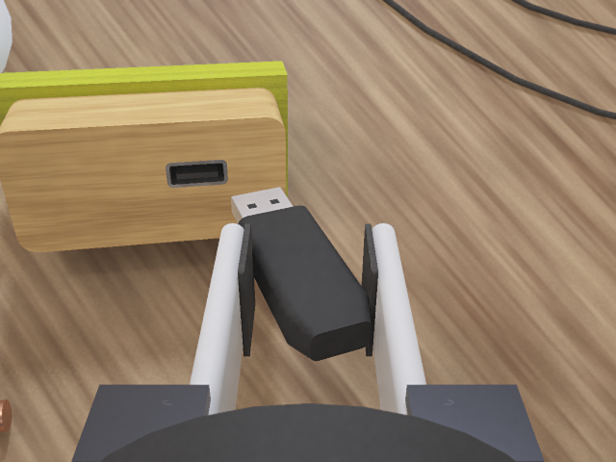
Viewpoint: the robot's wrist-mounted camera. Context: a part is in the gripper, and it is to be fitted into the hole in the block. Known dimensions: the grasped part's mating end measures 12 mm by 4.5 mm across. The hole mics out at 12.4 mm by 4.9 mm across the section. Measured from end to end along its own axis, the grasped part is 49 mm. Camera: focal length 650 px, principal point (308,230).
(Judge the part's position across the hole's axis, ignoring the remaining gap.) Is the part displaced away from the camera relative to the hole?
Yes
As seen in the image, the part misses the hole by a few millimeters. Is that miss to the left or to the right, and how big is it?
To the right, 12.8 mm
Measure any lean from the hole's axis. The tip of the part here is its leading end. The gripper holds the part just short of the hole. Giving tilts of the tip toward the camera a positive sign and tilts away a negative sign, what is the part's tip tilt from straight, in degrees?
+2°
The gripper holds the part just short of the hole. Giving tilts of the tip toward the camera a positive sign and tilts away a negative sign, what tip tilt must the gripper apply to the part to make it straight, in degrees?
-2°
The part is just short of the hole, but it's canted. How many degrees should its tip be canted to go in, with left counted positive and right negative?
-12°
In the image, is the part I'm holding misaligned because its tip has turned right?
No
